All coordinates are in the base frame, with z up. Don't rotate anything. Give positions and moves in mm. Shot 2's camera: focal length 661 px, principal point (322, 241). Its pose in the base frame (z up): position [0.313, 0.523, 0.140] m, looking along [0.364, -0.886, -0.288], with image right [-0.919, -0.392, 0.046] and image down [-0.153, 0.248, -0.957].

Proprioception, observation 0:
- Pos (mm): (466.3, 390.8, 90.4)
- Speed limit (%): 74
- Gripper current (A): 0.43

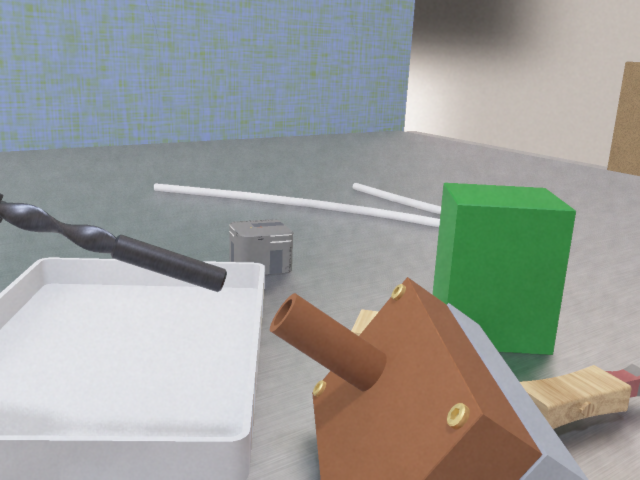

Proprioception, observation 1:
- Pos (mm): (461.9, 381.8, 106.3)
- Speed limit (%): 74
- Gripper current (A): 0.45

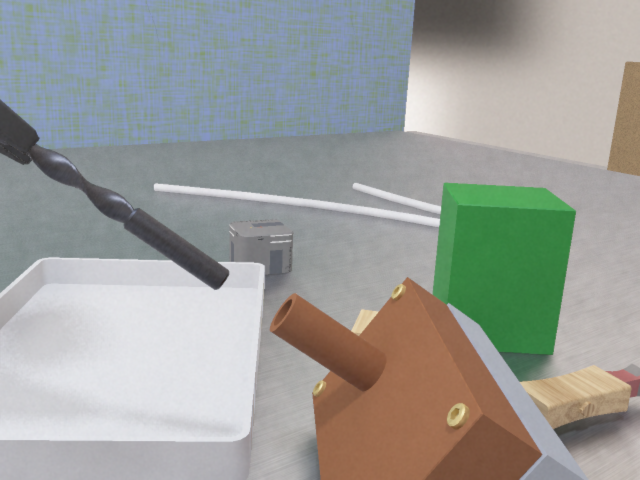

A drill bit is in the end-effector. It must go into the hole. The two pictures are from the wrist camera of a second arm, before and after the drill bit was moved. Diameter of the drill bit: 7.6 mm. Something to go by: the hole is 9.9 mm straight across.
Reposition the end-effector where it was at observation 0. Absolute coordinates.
(466.3, 390.8, 90.4)

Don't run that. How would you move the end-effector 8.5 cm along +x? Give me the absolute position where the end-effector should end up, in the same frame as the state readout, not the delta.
(546.9, 381.8, 106.3)

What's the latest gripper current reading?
0.45 A
